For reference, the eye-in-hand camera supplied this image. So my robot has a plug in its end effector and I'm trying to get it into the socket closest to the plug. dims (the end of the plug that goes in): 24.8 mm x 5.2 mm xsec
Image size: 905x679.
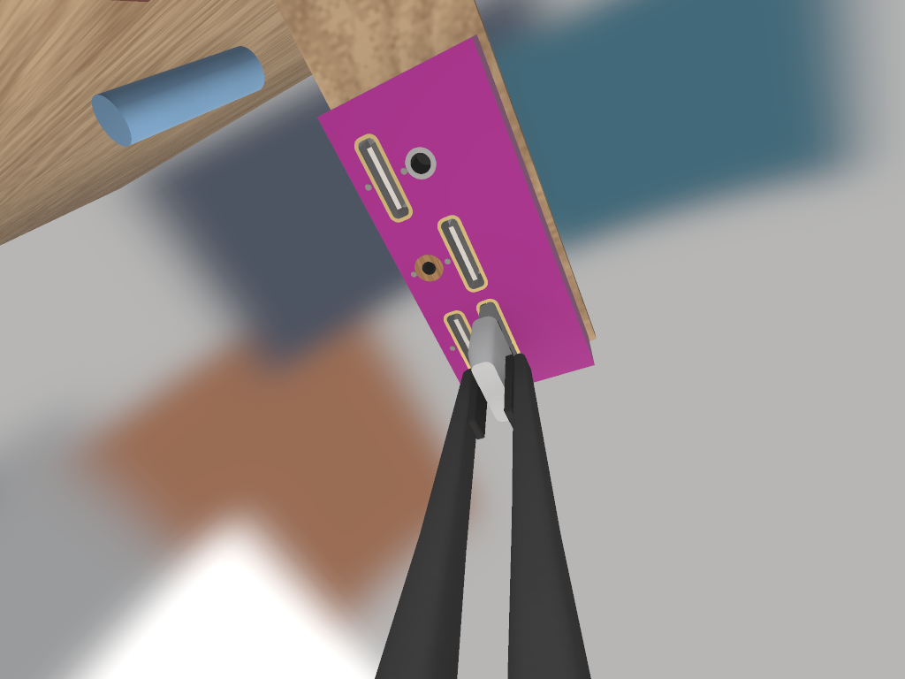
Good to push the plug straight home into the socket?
Yes. It's lined up and straight, so push it straight in.
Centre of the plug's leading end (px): (499, 333)
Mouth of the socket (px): (499, 332)
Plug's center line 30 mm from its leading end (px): (495, 384)
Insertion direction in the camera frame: [0.11, -0.53, 0.84]
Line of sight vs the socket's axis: 31 deg
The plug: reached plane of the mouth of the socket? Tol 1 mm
Yes
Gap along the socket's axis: 0.2 mm
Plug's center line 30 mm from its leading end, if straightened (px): (496, 384)
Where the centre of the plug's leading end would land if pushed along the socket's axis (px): (499, 332)
